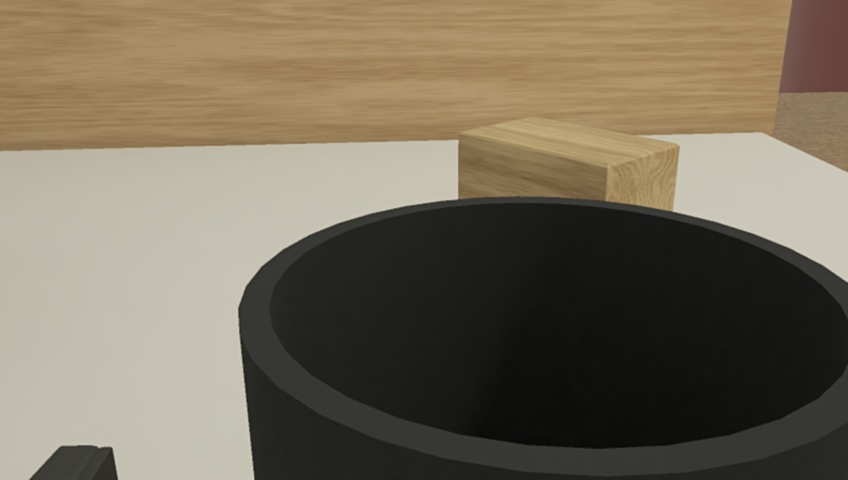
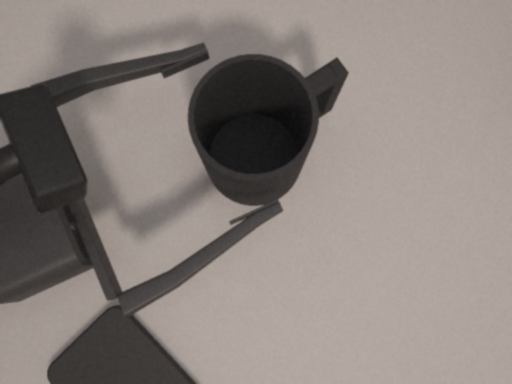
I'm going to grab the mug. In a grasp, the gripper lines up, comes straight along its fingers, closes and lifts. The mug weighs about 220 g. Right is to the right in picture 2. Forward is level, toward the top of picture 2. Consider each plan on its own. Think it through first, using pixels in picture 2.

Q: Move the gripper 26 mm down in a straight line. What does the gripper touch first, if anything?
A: Path of the gripper's tip: (242, 126) to (243, 137)
Height above the table: 80 mm to 53 mm
Nothing is in the way.
Answer: Nothing

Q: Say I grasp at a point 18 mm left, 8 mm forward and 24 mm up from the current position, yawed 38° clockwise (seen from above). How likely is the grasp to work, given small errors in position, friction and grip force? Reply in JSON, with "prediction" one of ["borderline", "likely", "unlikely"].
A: Open fingertips: (186, 184) and (230, 19)
Their height above the table: 103 mm
Way in: clear.
The fingers overlap it by 10 mm from their tips.
They meet a corner or a slope.
That's too steep for friction to hold.
Answer: {"prediction": "unlikely"}

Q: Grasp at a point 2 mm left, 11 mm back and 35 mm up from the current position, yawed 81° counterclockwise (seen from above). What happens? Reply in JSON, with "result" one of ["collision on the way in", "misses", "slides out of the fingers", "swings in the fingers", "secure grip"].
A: Open fingertips: (146, 151) and (326, 103)
Their height above the table: 115 mm
Way in: clear.
Between the pads: nothing. They close 6 mm to the side of it.
Answer: {"result": "misses"}

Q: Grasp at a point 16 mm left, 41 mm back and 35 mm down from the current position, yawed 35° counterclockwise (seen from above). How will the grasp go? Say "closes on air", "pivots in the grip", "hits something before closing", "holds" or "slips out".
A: Open fingertips: (154, 164) and (283, 239)
Their height above the table: 44 mm
Way in: clear.
Between the pads: nothing. They close 9 mm short of it.
Answer: closes on air

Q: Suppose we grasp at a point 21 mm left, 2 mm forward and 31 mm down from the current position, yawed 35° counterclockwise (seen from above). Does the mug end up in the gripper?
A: Open fingertips: (148, 100) and (276, 173)
Their height above the table: 49 mm
Way in: a finger hits the mug at (265, 192).
Answer: No
